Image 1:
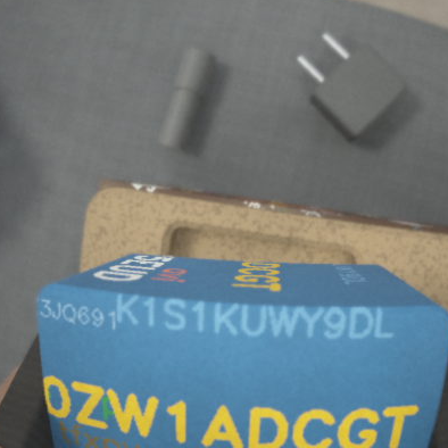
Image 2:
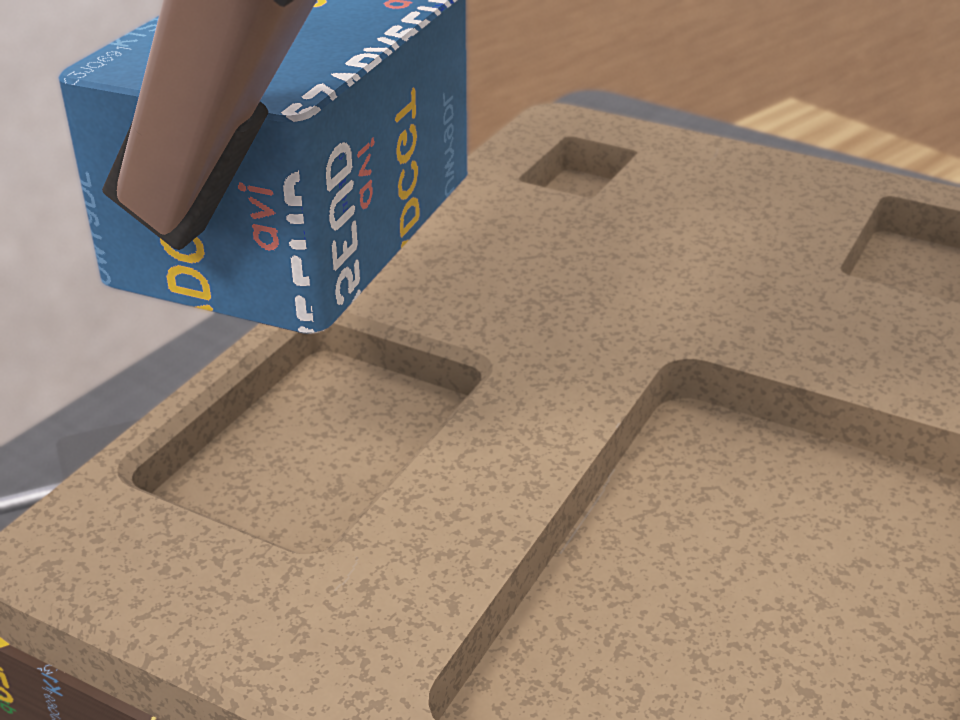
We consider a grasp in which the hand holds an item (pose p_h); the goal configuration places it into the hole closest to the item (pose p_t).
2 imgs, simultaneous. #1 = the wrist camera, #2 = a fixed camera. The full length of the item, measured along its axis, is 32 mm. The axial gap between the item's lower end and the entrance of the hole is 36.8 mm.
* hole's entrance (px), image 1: [254, 304]
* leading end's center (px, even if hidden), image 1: [249, 350]
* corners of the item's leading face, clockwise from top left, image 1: [123, 254], [387, 266], [367, 425], [127, 408]
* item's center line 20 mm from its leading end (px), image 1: [239, 396]
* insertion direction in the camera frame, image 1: [0.10, 0.05, 0.99]
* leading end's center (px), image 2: [297, 224]
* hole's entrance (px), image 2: [315, 414]
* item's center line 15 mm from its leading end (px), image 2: [288, 136]
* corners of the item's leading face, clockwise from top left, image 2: [97, 284], [280, 138], [469, 172], [319, 337]
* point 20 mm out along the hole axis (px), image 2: [305, 318]
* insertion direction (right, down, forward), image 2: [0.00, 0.82, 0.58]
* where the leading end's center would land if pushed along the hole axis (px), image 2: [315, 410]
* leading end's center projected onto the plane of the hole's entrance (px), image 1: [258, 303]
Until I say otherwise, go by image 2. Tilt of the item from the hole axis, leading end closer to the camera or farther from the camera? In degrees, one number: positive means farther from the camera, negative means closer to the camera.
0
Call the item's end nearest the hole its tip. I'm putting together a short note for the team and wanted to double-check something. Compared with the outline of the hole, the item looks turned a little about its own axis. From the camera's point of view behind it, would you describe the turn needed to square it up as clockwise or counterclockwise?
Clockwise
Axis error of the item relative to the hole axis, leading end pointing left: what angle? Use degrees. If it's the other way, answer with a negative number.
0
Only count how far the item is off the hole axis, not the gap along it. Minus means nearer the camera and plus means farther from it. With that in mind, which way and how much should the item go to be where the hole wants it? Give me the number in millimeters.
-1.2 mm
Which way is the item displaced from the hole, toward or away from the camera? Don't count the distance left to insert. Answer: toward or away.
away
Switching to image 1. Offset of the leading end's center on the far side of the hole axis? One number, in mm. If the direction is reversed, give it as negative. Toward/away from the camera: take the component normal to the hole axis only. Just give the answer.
-0.6
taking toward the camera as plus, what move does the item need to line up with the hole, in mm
-0.6 mm
